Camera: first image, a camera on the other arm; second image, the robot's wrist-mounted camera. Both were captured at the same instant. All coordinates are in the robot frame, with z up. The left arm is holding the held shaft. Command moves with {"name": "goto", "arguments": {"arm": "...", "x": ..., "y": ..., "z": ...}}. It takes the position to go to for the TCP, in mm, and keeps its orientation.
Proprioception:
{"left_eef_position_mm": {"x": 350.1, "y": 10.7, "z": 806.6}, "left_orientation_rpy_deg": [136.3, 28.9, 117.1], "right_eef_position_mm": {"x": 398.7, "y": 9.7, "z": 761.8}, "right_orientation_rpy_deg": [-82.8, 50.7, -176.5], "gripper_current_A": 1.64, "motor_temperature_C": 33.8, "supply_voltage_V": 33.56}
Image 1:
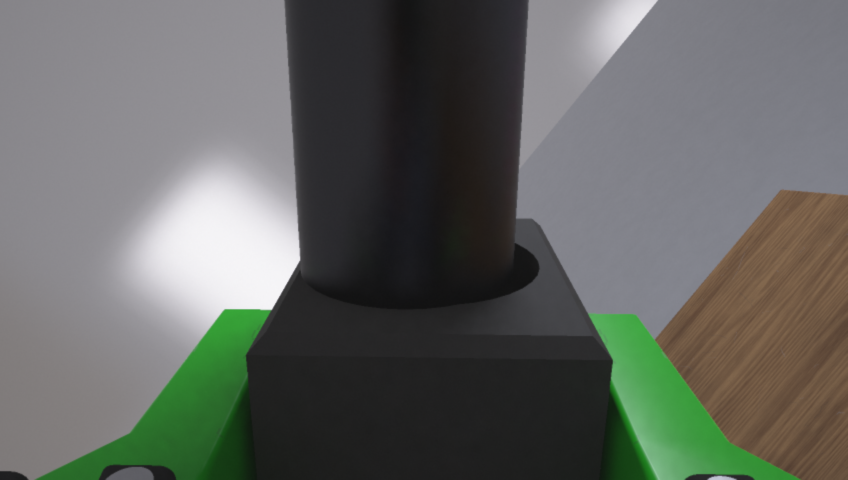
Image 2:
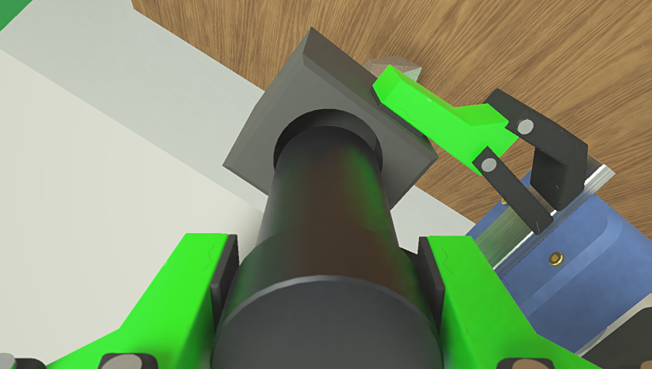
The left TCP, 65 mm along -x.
{"name": "goto", "arguments": {"arm": "left", "x": 285.1, "y": 10.7, "z": 806.6}}
